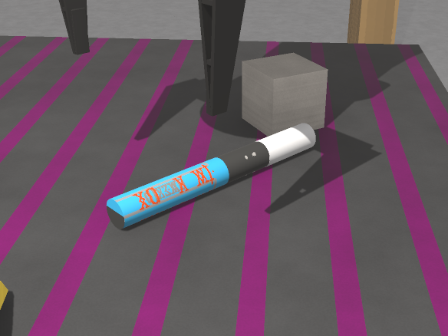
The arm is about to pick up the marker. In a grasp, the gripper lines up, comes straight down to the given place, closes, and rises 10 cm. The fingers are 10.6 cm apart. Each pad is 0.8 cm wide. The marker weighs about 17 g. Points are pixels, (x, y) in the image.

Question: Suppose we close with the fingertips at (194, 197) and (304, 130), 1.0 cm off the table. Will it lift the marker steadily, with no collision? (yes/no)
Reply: no
